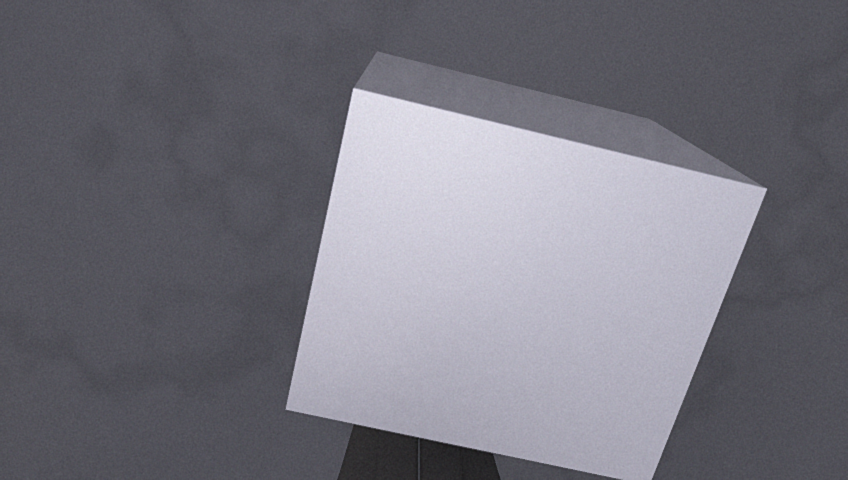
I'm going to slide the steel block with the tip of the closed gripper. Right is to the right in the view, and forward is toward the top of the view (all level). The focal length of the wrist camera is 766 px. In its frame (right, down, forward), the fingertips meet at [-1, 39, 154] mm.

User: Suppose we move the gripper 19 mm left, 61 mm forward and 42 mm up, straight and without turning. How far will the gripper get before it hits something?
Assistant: About 24 mm
